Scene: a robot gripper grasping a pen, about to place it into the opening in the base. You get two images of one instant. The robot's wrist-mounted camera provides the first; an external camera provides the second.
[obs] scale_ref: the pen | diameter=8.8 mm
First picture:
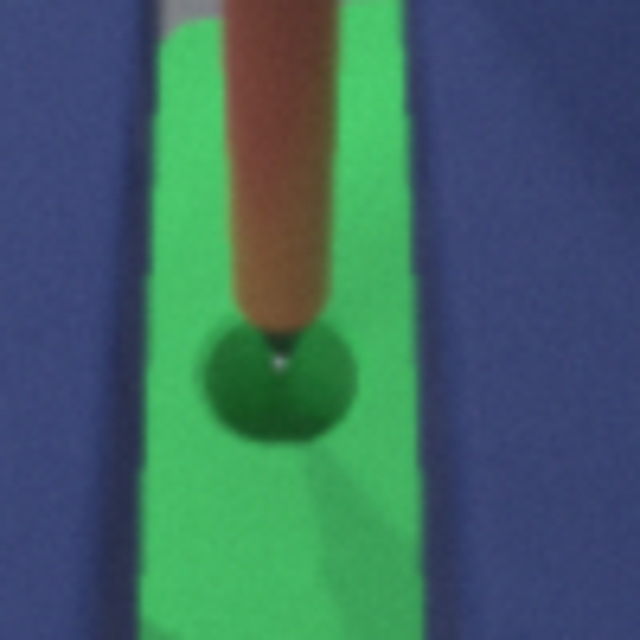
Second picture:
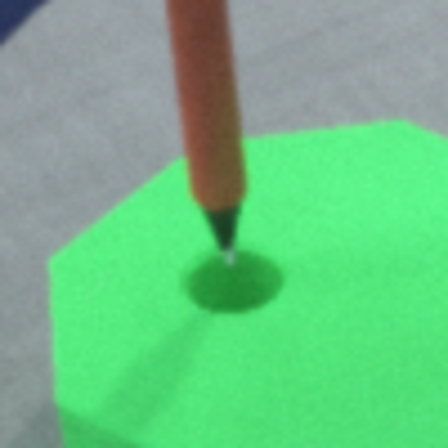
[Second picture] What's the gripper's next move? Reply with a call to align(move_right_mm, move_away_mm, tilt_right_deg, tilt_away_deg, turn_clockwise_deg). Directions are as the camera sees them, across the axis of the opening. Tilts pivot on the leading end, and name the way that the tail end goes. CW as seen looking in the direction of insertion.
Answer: align(0.6, 0.4, -1, 0, 0)
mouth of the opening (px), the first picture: (281, 372)
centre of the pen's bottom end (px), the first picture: (281, 363)
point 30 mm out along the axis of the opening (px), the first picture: (277, 201)
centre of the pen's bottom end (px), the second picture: (228, 263)
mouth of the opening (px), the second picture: (234, 277)
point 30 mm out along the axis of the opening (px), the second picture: (213, 119)
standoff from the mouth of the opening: 3.3 mm
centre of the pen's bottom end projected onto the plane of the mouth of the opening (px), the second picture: (230, 280)
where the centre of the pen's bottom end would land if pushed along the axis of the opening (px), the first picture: (281, 379)
